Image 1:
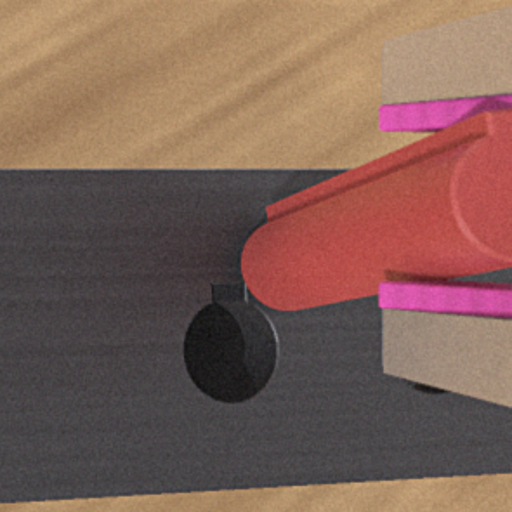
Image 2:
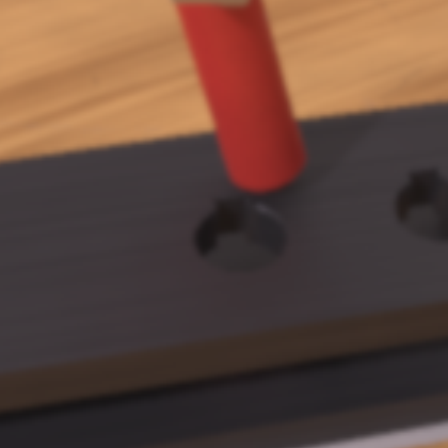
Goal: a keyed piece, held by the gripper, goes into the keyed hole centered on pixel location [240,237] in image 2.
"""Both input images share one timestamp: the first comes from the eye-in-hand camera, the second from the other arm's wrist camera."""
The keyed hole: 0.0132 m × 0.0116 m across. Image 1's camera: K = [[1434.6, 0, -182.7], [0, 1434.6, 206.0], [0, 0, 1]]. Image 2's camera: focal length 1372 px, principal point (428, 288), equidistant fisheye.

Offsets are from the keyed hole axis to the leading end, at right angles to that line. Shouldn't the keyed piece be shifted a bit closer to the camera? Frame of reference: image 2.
Yes
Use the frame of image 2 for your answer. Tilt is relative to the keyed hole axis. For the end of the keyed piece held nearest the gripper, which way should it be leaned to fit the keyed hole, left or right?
right
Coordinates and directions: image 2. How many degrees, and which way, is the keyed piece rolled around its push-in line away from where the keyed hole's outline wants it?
4° counterclockwise.
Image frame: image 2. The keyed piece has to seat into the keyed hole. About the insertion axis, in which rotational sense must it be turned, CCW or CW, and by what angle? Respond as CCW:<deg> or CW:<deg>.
CW:4
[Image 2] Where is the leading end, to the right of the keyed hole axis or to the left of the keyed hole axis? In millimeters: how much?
3.3 mm right
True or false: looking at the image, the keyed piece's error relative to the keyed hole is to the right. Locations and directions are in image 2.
True
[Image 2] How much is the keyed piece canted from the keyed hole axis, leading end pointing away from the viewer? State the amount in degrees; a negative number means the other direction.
-2
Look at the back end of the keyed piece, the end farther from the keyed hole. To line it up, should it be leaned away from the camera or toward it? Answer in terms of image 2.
Toward it
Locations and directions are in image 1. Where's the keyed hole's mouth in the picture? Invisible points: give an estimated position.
(231, 350)
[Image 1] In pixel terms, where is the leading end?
(285, 265)
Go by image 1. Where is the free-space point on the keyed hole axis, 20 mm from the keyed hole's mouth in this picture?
(337, 356)
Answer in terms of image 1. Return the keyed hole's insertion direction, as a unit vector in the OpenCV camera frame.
[-0.24, 0.07, 0.97]
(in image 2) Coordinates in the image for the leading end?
(267, 164)
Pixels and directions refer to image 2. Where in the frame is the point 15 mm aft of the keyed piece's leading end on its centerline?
(241, 75)
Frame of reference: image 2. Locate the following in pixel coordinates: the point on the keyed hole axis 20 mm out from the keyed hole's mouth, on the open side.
(241, 118)
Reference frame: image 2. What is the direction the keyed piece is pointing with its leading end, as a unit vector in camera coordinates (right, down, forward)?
[0.14, 0.66, 0.74]
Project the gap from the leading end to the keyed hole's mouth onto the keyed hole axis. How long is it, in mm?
2.9 mm
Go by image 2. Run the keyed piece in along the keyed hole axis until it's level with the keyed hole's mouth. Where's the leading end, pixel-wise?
(267, 180)
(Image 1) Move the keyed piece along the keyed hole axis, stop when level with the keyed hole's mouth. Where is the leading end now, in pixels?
(271, 266)
